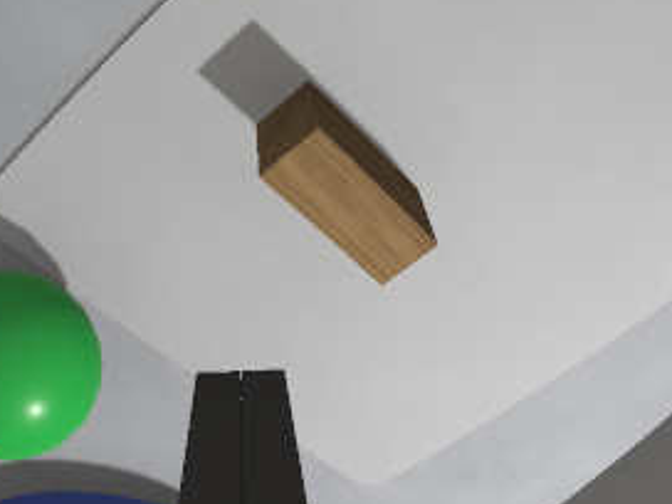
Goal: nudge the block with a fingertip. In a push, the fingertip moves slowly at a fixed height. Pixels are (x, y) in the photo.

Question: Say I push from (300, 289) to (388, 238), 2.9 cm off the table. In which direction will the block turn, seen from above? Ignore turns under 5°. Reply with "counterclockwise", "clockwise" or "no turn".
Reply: counterclockwise
